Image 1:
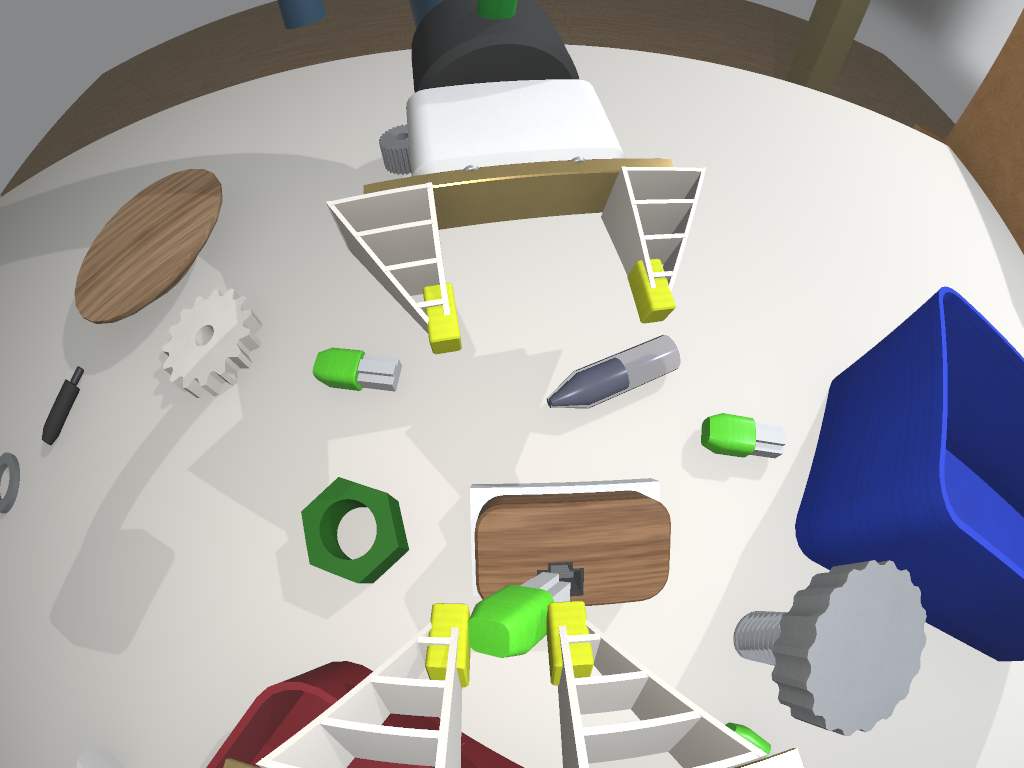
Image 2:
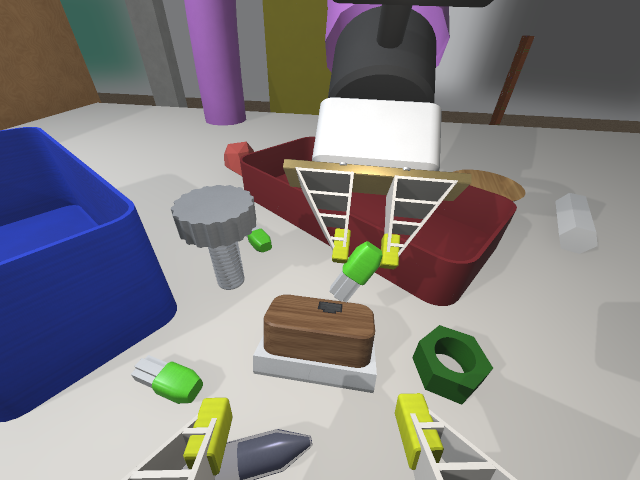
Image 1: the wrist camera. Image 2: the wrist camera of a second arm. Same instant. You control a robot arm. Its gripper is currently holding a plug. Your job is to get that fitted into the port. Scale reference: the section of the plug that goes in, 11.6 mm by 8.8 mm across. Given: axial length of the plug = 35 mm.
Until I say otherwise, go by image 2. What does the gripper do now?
Swing the plug's back end 28 degrees left and 2 degrees away from the camera, pivoting on its tip. Move the plug 3.8 mm left and 1.3 mm away from the camera. Then guide it straight in.
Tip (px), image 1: (551, 590)
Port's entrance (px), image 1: (560, 583)
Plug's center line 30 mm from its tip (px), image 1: (499, 629)
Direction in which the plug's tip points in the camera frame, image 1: [0.46, 0.10, 0.88]
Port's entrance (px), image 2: (330, 306)
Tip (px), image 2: (338, 294)
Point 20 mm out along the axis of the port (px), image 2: (333, 276)
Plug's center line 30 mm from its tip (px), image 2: (369, 255)
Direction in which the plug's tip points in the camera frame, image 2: [-0.53, 0.77, 0.36]
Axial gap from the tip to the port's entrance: 9.3 mm
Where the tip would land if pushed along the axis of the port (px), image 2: (336, 308)
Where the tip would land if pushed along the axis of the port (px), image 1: (548, 580)
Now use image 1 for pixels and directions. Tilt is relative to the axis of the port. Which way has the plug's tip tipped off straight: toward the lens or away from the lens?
Away from the lens, by 10°.
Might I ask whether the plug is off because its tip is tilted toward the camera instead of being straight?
No
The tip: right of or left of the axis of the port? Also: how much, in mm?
Left, 3.3 mm
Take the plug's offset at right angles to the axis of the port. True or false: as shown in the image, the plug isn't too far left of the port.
False
